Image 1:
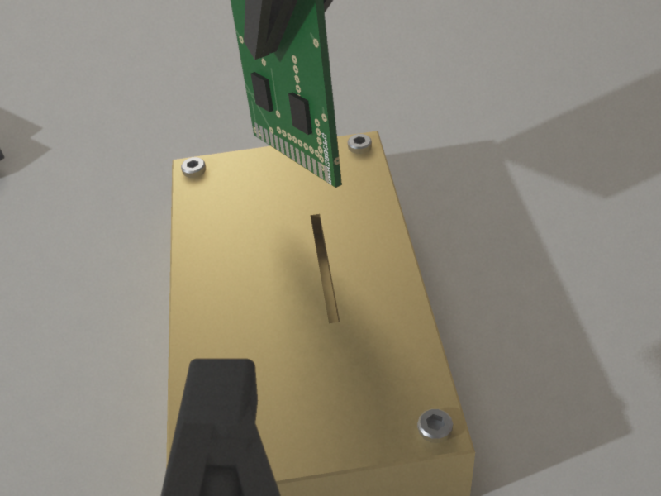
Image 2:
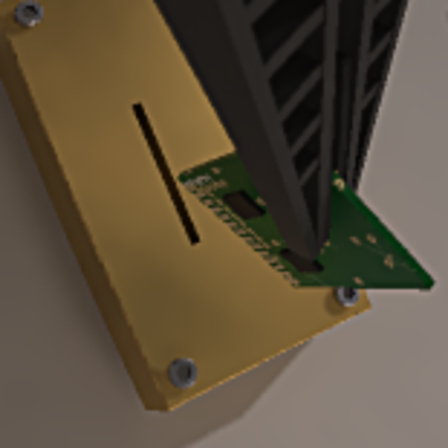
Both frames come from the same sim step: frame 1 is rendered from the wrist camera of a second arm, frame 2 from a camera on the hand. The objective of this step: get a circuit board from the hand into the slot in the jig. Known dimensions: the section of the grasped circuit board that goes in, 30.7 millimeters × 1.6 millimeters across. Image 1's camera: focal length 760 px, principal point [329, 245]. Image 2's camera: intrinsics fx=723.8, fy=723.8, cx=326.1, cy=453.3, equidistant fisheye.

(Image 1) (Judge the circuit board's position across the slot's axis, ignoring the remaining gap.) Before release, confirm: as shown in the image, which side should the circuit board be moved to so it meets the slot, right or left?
Right
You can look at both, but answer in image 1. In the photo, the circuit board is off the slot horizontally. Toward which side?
The left side
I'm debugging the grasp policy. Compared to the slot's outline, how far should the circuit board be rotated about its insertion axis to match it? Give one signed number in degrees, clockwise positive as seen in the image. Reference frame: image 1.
29°
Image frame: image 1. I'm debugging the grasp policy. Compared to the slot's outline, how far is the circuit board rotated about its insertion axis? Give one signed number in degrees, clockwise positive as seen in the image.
-29°
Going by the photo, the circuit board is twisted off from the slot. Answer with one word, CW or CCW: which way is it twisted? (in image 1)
CCW
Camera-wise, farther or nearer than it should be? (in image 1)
Farther
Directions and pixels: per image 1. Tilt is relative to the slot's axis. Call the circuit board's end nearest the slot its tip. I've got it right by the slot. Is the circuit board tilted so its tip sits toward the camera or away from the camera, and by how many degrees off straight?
Tip toward the camera, 9°
